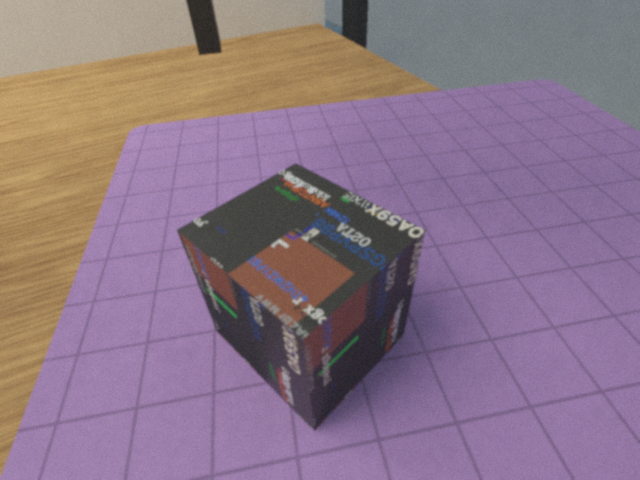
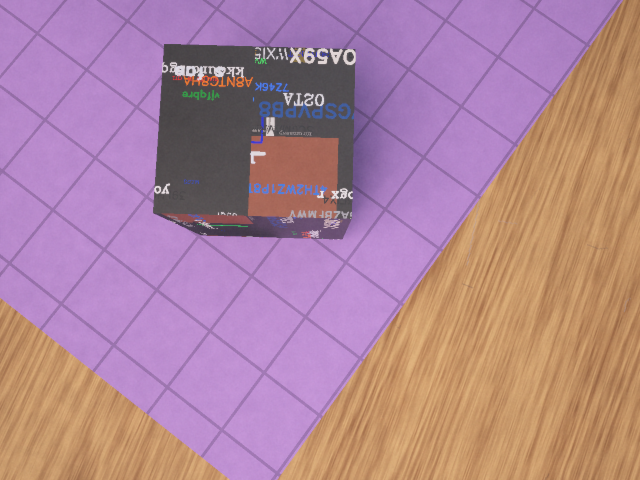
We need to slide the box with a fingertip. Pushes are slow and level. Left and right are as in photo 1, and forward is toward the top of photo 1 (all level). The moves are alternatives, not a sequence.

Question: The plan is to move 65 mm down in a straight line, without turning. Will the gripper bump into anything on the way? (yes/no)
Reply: no

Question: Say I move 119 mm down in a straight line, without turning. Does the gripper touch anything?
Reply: Yes.

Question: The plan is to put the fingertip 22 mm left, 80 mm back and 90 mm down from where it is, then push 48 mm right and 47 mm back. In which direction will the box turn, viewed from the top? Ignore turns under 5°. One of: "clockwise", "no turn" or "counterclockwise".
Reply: counterclockwise

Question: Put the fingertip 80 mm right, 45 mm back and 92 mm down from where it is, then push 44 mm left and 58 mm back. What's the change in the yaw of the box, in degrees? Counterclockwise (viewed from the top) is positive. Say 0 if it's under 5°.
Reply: 20

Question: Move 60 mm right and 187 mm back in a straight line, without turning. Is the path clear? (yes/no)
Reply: yes
